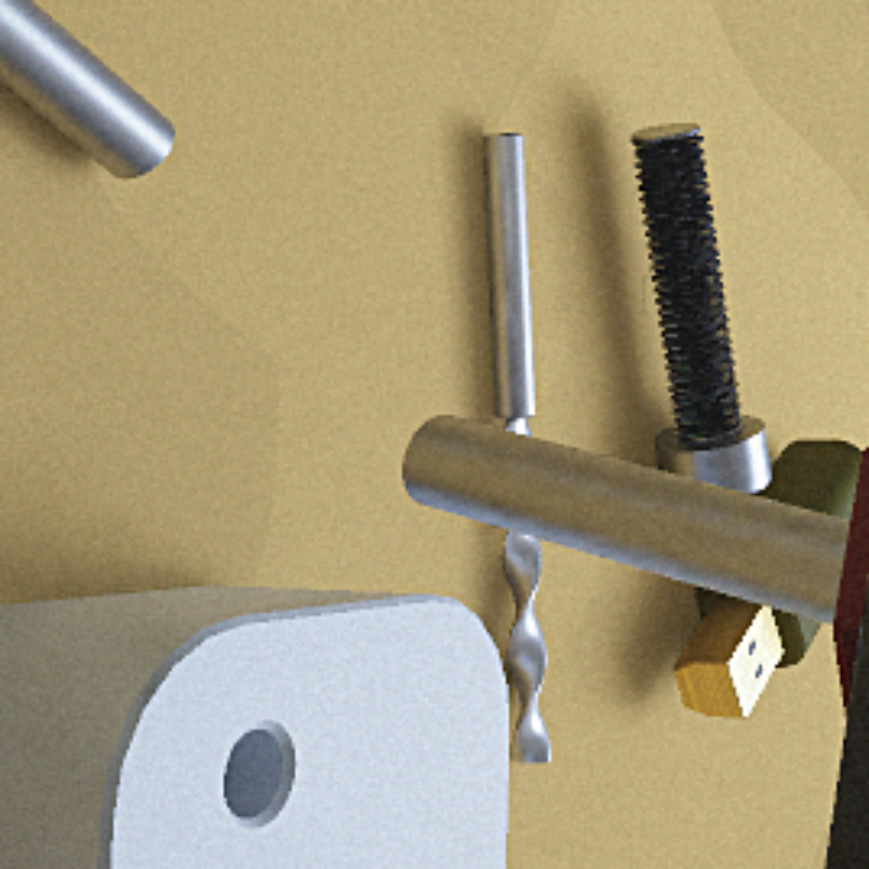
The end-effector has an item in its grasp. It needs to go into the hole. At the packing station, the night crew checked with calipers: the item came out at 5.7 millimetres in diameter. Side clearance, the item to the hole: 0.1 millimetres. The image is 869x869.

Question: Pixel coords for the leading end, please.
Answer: (437, 459)

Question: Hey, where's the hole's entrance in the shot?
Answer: (260, 774)

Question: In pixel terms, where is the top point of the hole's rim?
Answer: (265, 729)

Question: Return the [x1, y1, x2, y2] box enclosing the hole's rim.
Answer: [230, 729, 289, 819]

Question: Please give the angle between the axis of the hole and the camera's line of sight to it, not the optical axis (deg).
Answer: 52°

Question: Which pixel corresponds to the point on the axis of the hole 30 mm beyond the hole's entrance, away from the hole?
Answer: (658, 803)

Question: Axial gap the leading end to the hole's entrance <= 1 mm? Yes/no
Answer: No

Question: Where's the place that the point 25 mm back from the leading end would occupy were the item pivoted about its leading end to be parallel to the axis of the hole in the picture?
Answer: (811, 466)

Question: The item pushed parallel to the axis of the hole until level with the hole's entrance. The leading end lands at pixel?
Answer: (181, 455)

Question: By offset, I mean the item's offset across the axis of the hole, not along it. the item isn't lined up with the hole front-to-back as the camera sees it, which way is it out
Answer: forward, toward the camera

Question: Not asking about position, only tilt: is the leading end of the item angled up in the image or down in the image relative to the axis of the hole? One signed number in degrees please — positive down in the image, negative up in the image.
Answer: -12

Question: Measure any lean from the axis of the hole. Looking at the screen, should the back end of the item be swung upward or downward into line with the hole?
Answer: upward

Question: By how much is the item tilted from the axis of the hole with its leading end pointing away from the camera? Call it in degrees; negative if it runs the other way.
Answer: 8

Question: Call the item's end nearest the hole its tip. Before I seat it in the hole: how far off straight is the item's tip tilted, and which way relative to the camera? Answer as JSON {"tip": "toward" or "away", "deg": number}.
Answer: {"tip": "away", "deg": 8}

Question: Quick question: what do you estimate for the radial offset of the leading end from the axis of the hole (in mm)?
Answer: 23.1 mm
